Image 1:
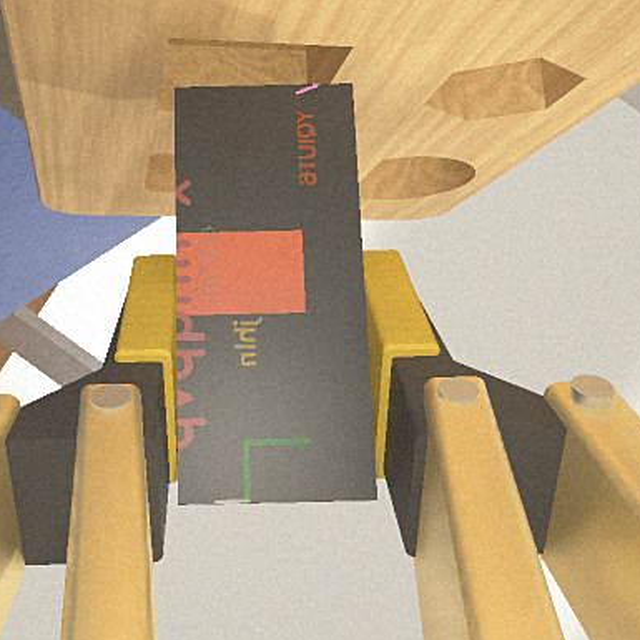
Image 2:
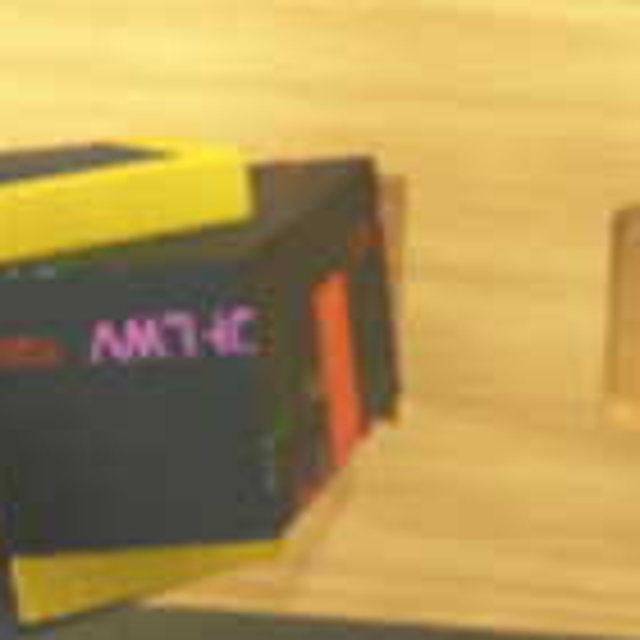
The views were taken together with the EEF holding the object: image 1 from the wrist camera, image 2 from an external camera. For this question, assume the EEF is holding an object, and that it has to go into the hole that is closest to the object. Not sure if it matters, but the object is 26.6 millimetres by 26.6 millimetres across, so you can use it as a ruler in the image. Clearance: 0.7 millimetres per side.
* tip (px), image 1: (260, 118)
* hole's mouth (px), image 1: (246, 81)
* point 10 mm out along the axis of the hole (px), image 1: (248, 138)
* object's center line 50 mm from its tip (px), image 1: (270, 430)
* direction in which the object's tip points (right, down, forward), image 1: [-0.02, -0.97, 0.23]
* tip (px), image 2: (266, 283)
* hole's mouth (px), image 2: (274, 291)
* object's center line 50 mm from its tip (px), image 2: (144, 386)
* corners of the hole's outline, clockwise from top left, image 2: (150, 155), (407, 177), (396, 424), (143, 404)
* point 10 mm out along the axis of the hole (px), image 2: (253, 309)
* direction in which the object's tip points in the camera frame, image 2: [-0.02, -0.21, 0.98]
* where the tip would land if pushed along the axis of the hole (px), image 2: (279, 272)
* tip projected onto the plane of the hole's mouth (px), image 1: (259, 83)
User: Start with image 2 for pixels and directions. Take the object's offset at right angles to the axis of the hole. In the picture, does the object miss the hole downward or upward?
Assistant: It misses upward in the picture.
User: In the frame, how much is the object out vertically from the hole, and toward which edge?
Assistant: 2.2 mm, toward the top edge
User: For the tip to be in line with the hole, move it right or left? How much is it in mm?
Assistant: left, 0.6 mm
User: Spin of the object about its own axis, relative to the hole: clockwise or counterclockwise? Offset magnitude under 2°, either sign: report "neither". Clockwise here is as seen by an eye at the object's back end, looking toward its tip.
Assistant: counterclockwise
